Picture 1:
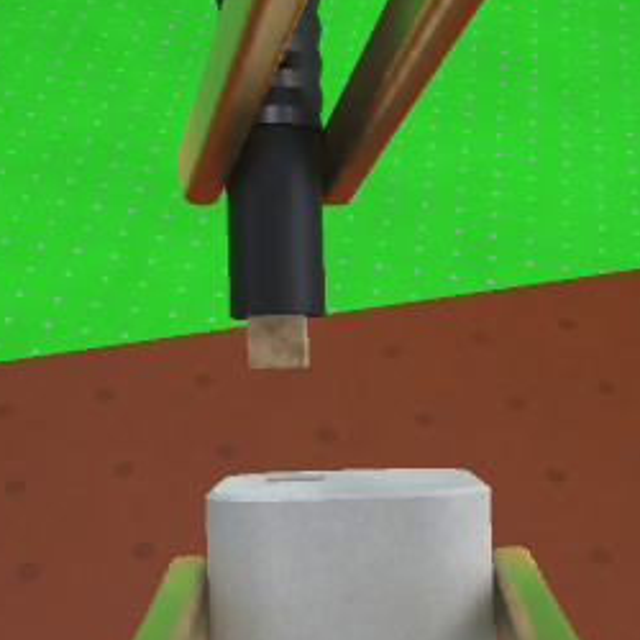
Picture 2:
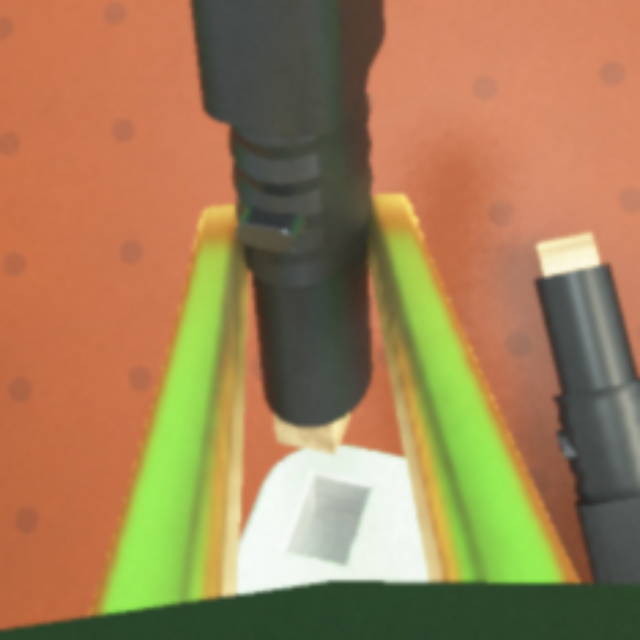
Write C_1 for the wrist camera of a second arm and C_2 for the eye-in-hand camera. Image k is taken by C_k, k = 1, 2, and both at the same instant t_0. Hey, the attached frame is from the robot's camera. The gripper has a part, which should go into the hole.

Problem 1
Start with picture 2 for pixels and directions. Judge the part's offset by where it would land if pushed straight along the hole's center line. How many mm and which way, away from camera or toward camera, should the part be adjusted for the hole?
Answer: 4 mm toward the camera.

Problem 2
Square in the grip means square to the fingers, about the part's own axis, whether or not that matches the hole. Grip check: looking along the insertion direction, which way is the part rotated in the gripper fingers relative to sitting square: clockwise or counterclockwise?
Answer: Clockwise

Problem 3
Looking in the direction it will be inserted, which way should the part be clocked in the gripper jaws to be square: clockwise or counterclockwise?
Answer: Counterclockwise
